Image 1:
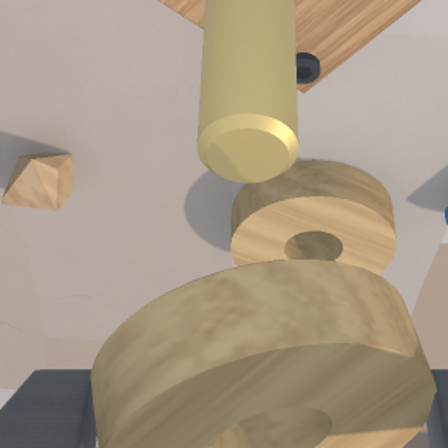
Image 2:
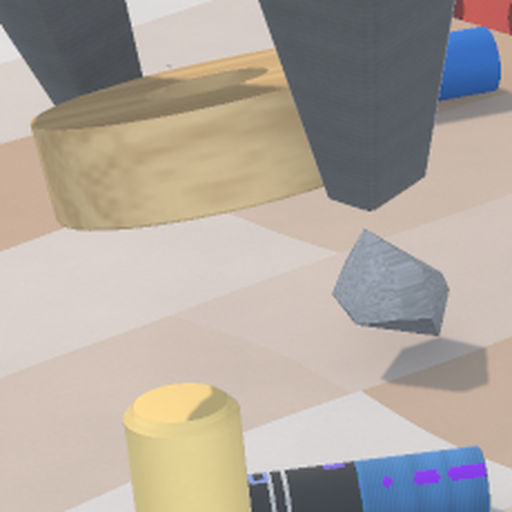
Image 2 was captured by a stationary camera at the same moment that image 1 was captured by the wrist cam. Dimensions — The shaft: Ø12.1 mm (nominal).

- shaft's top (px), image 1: (247, 156)
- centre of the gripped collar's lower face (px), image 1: (252, 355)
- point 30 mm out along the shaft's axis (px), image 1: (244, 384)
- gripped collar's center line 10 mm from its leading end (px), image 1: (272, 437)
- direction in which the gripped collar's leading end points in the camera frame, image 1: [-0.23, -0.74, 0.64]
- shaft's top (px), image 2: (180, 402)
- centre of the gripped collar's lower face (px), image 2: (230, 181)
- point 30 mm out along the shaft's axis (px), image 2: (147, 123)
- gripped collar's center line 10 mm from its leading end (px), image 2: (206, 84)
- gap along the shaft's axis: 20.9 mm
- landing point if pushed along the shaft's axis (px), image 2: (249, 370)
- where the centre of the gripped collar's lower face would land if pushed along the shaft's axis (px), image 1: (253, 209)
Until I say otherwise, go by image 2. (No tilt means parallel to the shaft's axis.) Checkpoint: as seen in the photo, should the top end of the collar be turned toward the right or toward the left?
right
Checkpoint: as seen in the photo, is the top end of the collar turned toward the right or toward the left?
left
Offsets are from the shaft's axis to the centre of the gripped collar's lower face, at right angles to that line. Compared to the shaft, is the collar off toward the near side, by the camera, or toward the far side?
Toward the far side, 6.5 mm.
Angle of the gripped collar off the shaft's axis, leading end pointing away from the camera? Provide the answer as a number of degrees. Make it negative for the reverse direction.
-11
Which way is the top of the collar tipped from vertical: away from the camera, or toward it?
away
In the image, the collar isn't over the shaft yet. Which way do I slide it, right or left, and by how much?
Left, 7.5 mm
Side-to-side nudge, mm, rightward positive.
-7.5 mm
